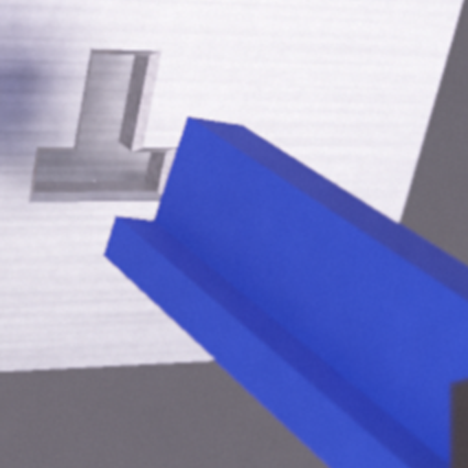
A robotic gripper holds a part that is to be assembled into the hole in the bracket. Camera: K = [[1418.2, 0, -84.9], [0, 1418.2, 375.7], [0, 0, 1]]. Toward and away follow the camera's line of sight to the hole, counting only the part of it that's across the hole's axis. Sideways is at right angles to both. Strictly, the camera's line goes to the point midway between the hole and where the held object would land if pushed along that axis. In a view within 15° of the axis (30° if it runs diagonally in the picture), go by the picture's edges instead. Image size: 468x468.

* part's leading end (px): [189, 191]
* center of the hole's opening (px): [112, 127]
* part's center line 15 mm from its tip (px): [308, 281]
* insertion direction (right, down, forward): [-0.32, -0.46, 0.83]
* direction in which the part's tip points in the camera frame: [-0.31, -0.47, 0.83]
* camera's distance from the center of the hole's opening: 10.9 cm
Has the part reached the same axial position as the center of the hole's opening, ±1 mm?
no
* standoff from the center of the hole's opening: 11.7 mm
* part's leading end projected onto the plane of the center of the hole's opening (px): [115, 136]
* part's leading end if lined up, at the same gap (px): [185, 182]
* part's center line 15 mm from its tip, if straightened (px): [308, 281]
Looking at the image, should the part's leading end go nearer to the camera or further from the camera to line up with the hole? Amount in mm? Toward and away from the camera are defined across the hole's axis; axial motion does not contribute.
0.7 mm nearer
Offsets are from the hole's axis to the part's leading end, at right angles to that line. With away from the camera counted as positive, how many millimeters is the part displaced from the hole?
0.7 mm
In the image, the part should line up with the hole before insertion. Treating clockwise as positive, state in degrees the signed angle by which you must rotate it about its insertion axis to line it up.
-7°
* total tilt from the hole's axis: 0°
